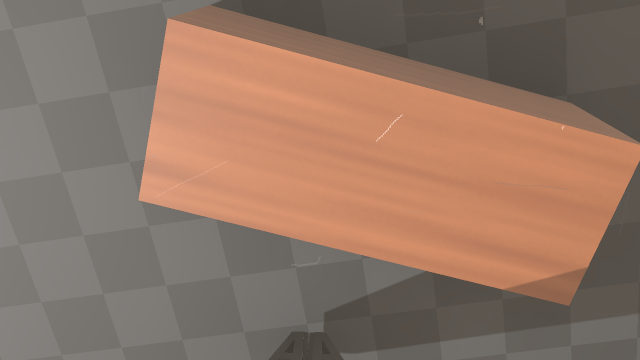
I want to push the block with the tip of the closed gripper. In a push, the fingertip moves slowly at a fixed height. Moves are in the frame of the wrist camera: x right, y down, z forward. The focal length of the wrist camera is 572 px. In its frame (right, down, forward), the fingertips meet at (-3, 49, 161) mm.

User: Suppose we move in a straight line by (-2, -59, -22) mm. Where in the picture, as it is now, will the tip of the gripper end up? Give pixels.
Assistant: (298, 136)

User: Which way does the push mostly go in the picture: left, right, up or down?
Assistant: up

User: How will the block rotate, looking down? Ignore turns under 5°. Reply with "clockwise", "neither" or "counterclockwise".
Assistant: clockwise
